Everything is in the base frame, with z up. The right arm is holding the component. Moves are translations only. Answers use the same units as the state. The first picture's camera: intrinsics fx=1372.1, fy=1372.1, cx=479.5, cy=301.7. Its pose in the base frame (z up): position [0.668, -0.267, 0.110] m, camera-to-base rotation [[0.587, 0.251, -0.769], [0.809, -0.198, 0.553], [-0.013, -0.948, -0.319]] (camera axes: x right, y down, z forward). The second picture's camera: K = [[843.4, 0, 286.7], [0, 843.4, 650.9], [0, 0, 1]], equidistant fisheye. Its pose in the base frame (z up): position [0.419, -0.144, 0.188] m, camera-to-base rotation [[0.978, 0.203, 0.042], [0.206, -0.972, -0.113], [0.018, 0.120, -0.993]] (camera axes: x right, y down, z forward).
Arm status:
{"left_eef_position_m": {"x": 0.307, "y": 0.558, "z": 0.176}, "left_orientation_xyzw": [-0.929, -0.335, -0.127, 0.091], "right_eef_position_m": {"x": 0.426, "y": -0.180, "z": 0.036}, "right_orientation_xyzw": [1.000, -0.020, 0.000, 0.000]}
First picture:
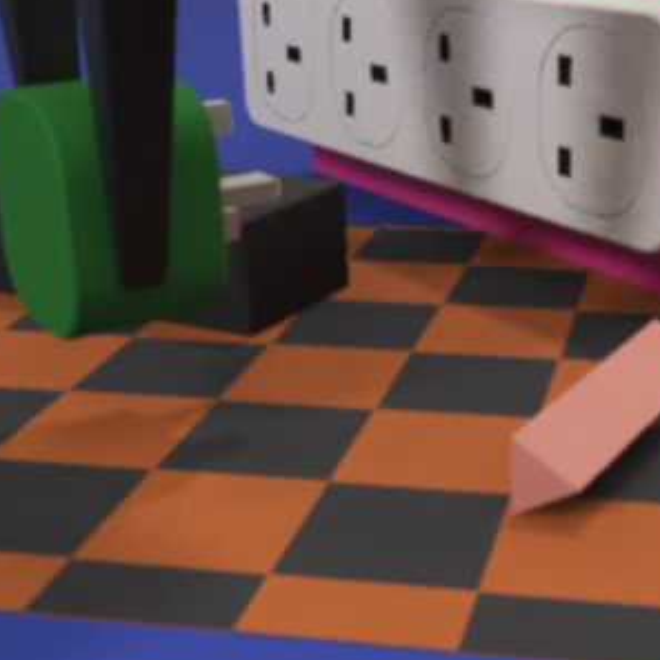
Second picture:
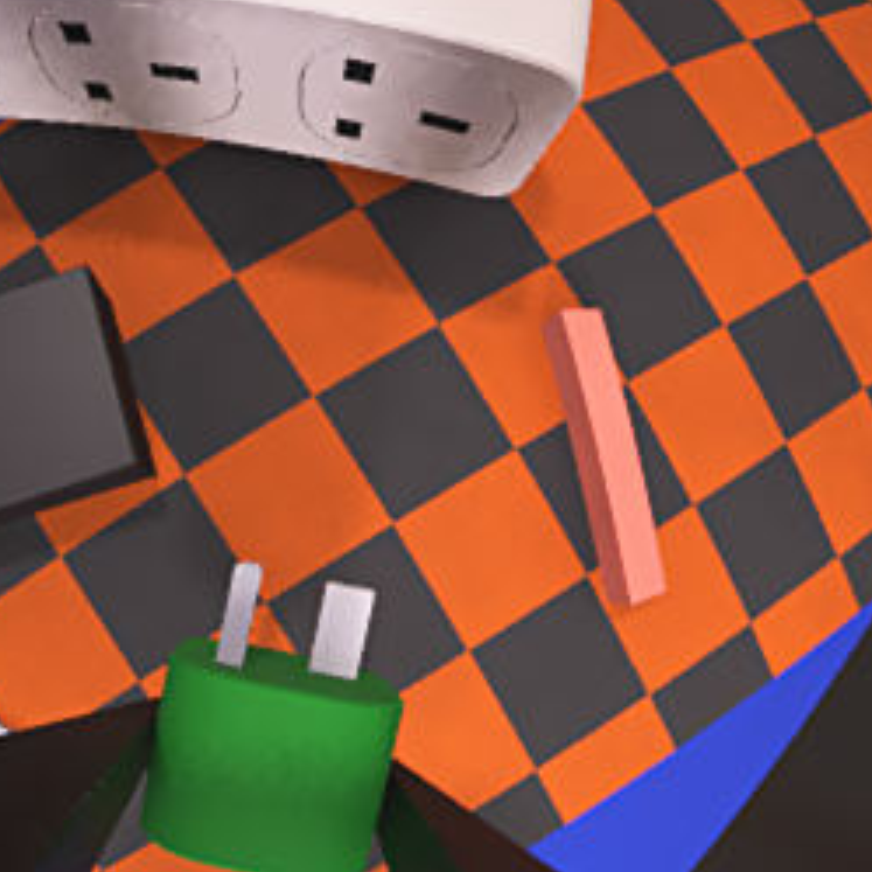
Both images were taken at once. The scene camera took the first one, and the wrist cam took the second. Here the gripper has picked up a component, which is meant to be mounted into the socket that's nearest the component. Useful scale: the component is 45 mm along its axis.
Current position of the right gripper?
{"x": 0.426, "y": -0.180, "z": 0.036}

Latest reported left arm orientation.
[-0.929, -0.335, -0.127, 0.091]

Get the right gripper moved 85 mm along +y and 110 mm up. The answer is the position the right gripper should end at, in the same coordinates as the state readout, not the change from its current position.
{"x": 0.426, "y": -0.095, "z": 0.146}
